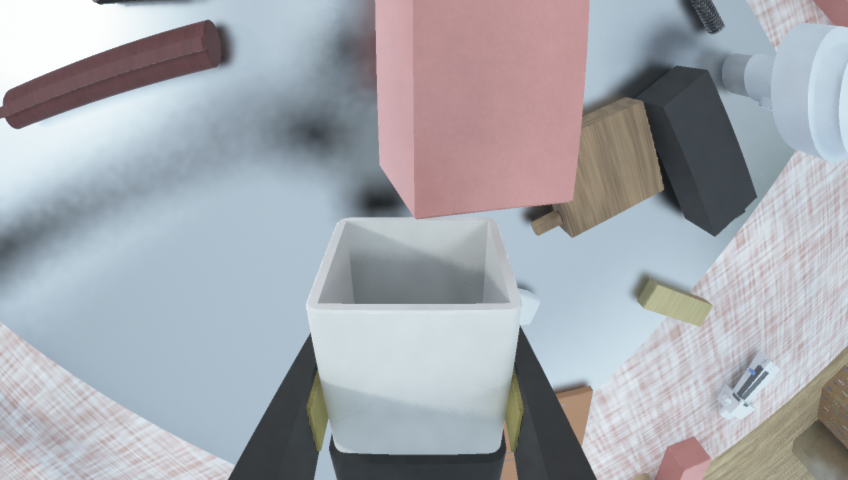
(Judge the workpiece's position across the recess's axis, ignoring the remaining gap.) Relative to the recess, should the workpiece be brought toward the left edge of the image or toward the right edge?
It should be brought toward the left edge.

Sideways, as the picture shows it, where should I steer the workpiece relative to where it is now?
Further left

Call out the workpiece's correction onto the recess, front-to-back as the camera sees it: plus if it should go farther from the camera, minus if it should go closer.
-0.6 mm

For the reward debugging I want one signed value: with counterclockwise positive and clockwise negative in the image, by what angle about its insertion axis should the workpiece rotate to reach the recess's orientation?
-16°
